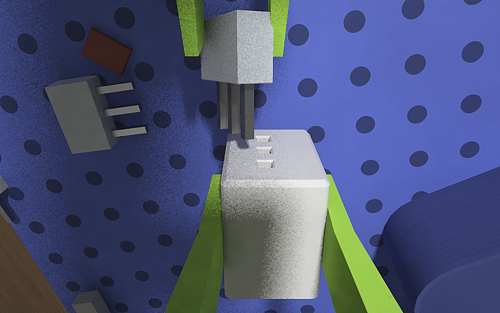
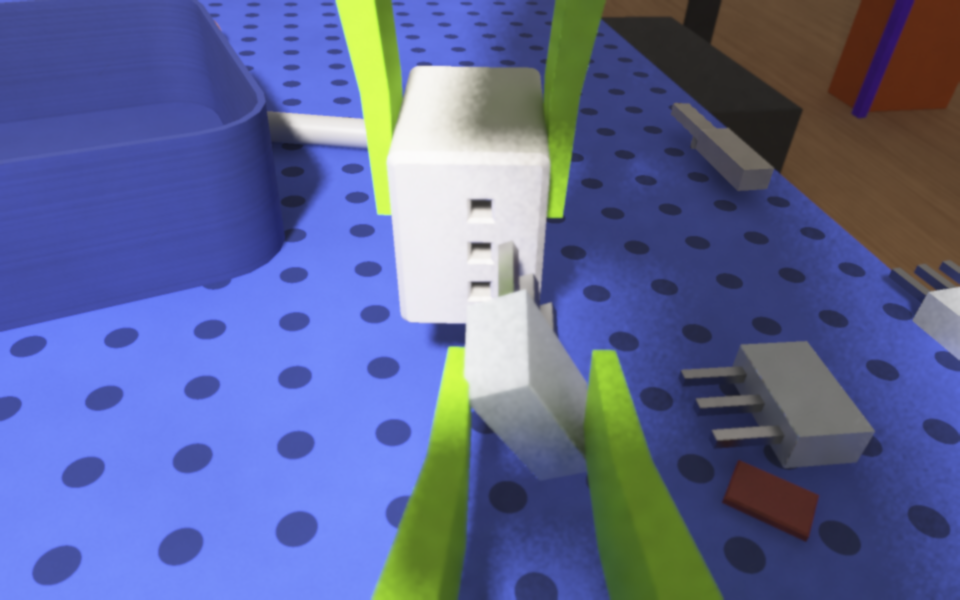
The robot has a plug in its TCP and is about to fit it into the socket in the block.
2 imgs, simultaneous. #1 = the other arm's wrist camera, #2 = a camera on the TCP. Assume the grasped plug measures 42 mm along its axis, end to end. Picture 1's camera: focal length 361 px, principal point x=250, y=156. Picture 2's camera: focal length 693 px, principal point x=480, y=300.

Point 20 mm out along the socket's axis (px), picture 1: x=265, y=100
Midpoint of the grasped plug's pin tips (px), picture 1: x=234, y=132
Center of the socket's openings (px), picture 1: x=264, y=150
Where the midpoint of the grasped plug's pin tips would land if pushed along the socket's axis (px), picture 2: x=528, y=264
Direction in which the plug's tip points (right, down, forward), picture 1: [0.00, 0.97, 0.25]
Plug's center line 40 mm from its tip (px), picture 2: x=534, y=427
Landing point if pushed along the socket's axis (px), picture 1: x=234, y=146
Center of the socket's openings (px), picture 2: x=480, y=252
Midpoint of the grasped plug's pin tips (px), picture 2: x=528, y=279
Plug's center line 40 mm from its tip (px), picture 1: x=232, y=24
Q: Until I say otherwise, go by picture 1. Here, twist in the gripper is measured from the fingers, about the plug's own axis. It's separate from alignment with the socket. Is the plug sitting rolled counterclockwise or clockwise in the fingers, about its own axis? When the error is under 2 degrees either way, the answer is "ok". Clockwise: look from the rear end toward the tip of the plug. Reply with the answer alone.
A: Counterclockwise
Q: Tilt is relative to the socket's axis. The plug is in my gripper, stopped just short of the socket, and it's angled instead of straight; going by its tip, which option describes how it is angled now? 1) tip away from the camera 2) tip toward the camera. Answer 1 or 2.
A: 2
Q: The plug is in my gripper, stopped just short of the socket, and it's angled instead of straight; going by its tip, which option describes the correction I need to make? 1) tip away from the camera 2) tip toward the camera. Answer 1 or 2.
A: 1
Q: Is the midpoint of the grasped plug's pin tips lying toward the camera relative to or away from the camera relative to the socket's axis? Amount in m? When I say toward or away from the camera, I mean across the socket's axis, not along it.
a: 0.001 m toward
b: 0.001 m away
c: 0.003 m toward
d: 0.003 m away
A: d
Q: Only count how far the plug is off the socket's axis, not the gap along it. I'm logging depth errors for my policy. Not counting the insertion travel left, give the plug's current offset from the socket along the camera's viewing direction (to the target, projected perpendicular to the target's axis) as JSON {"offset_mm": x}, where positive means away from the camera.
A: {"offset_mm": 3}
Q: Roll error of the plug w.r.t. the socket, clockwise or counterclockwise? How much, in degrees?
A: Counterclockwise, 26 degrees
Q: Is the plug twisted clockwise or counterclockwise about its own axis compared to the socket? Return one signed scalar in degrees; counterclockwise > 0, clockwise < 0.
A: 26
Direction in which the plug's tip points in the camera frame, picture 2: [0.02, -0.77, 0.64]
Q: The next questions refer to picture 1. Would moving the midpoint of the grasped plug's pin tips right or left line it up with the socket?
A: Right
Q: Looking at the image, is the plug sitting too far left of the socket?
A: Yes
